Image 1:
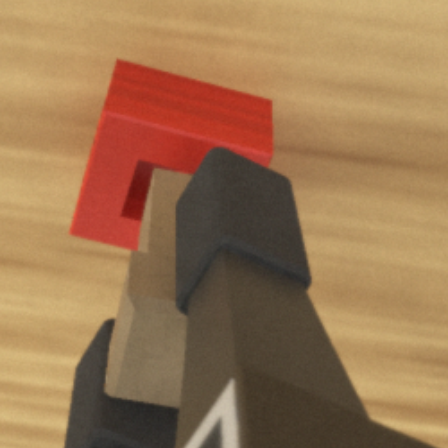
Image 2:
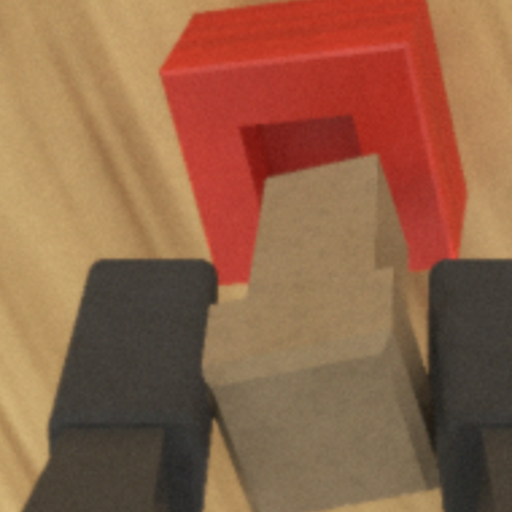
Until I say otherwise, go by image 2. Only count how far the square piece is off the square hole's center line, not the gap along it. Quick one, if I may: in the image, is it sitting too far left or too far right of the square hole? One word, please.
right

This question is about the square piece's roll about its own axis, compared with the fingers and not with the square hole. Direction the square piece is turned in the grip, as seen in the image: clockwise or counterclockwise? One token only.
counterclockwise

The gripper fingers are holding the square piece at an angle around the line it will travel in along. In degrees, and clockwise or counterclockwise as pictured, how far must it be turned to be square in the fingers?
16 degrees, clockwise

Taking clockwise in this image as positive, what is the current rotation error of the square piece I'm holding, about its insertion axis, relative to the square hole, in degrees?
-4°

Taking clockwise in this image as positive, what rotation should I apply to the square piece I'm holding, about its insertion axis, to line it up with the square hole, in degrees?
+4°

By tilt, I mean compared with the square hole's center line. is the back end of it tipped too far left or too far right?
right
